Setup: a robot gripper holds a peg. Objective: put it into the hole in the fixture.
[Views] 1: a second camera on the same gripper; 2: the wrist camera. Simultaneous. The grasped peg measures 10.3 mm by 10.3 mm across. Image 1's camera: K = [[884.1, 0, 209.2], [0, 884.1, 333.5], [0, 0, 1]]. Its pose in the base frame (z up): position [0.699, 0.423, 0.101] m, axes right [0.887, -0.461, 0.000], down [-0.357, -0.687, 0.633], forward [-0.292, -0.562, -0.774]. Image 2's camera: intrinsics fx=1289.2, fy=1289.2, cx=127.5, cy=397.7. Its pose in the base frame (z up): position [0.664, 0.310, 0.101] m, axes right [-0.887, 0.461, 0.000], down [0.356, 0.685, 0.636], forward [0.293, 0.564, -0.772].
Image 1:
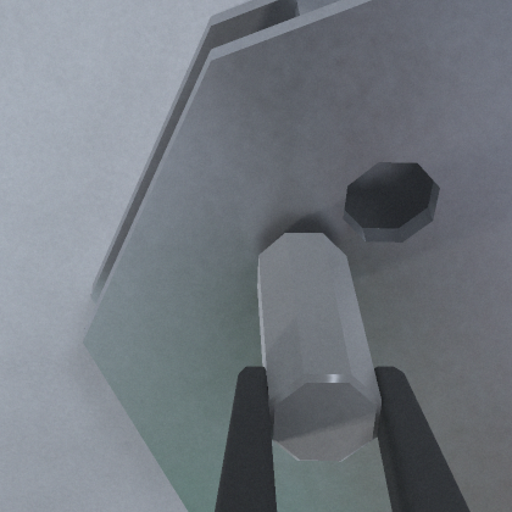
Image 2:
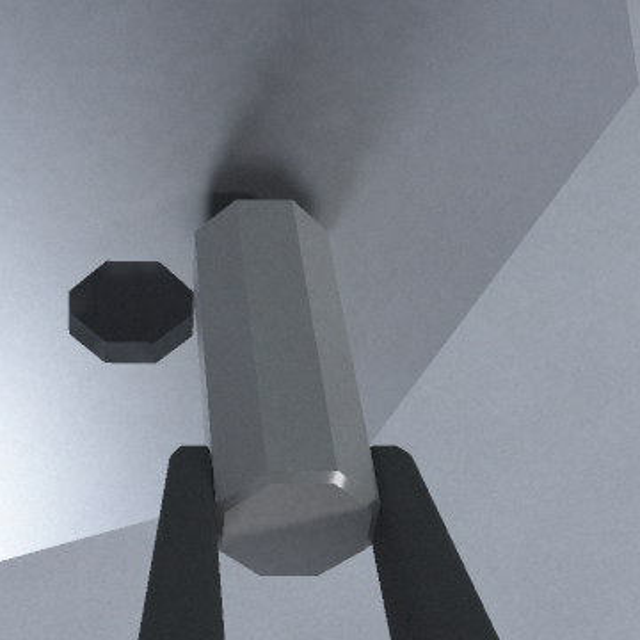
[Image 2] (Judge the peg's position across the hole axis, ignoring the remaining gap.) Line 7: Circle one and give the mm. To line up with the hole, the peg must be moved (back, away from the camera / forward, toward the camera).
Back, away from the camera, 6.9 mm
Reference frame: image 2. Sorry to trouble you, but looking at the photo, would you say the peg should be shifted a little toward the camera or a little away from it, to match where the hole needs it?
away
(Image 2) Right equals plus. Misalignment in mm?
10.6 mm
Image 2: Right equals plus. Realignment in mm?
-10.6 mm
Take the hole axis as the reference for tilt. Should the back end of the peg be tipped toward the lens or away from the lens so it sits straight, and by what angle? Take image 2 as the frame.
Toward the lens, 5.6°
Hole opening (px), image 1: (390, 203)
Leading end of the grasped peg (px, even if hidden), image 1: (301, 269)
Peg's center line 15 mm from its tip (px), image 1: (311, 340)
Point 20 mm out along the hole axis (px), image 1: (423, 310)
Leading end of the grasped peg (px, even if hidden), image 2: (258, 248)
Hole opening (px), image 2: (131, 313)
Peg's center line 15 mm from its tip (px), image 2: (276, 381)
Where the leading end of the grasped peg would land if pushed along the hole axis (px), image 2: (256, 234)
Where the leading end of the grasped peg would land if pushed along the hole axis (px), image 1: (299, 259)
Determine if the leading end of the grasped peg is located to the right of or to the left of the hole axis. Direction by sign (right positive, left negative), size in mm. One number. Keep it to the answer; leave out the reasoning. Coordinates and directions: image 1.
-11.7
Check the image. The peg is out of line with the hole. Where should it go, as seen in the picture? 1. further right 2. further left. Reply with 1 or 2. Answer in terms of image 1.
1
